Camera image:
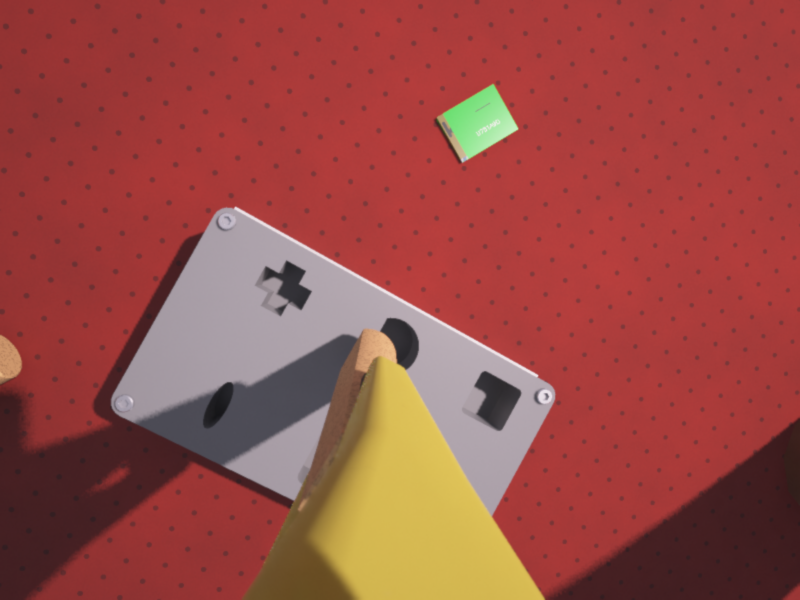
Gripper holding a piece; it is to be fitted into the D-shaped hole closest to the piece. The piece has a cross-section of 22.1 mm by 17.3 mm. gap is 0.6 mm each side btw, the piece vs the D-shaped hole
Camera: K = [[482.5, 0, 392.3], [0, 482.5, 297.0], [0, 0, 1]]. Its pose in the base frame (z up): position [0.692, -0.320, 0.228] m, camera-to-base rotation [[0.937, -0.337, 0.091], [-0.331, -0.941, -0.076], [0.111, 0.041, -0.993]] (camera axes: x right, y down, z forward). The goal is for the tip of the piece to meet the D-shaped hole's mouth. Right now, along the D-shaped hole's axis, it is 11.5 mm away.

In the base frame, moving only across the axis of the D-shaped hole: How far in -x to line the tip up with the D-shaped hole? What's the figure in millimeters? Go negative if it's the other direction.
-10.4
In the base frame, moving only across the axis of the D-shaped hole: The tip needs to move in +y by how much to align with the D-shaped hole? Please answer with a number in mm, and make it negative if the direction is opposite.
-1.4
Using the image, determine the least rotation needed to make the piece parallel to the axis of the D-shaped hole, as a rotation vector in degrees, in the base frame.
[-5, 8, 0]
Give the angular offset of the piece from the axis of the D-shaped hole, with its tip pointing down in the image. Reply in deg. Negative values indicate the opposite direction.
-7
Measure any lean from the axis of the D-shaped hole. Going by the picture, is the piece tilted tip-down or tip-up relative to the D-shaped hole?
tip-up
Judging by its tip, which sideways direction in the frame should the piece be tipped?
Left
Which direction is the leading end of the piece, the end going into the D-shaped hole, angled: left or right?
right
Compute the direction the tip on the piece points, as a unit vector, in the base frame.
[0.13, 0.08, -0.99]
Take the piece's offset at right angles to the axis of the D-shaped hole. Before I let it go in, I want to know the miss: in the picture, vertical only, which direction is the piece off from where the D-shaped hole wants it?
Down
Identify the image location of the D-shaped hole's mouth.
(390, 346)
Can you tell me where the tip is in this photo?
(366, 356)
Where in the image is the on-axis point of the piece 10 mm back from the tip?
(365, 364)
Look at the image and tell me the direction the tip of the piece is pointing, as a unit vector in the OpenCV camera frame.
[-0.01, -0.16, 0.99]
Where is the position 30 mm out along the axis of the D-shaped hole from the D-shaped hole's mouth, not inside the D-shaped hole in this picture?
(400, 358)
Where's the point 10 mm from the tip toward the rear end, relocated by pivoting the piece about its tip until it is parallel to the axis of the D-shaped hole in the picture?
(368, 361)
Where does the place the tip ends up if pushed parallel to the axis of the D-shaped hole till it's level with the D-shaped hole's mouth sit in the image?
(365, 352)
